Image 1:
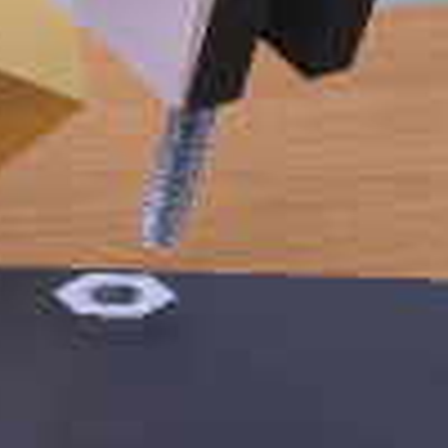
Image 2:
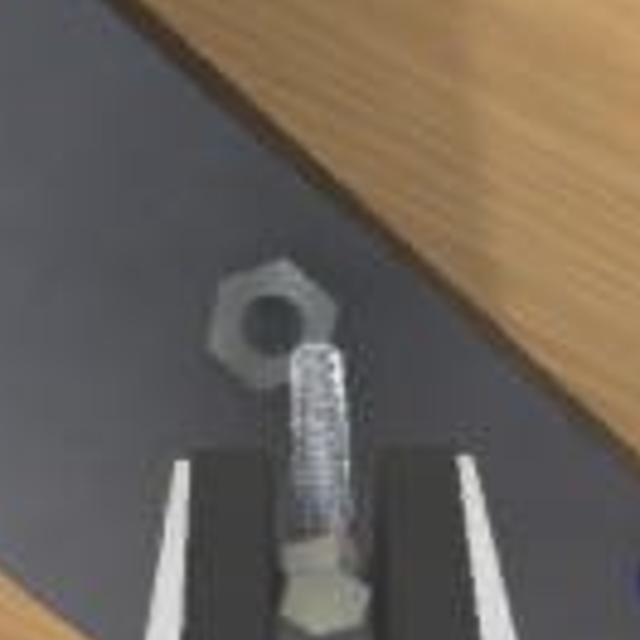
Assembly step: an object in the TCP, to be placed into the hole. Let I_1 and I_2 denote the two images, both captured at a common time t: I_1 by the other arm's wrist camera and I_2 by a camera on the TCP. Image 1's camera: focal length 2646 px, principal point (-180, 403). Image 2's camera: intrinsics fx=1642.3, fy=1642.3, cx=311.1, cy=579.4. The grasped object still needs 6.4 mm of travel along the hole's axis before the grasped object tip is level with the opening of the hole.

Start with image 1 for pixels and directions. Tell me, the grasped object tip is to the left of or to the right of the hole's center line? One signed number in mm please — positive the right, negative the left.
4.4
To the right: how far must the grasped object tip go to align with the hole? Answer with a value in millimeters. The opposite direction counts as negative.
-4.4
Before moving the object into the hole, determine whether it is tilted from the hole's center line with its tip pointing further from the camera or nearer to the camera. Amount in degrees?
17.4 degrees further
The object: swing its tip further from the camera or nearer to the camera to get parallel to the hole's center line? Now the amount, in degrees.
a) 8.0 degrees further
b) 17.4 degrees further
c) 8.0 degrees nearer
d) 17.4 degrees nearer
d
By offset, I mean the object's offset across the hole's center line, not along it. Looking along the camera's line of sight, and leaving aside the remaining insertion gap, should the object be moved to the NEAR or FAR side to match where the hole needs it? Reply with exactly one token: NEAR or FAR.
NEAR
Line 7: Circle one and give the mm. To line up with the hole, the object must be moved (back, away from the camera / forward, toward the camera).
Forward, toward the camera, 1.1 mm
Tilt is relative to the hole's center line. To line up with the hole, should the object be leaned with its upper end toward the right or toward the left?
Its upper end should be leaned toward the left.
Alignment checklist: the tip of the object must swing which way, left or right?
right
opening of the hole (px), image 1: (114, 294)
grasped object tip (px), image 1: (156, 236)
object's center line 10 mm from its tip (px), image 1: (177, 163)
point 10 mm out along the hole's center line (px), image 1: (115, 208)
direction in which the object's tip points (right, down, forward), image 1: [-0.14, 0.72, 0.67]
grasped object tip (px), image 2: (317, 361)
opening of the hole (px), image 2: (272, 326)
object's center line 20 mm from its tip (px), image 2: (322, 500)
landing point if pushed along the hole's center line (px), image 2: (315, 344)
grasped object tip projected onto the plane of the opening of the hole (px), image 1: (155, 290)
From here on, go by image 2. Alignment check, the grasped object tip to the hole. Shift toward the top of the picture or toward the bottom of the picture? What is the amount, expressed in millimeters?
1.8 mm up
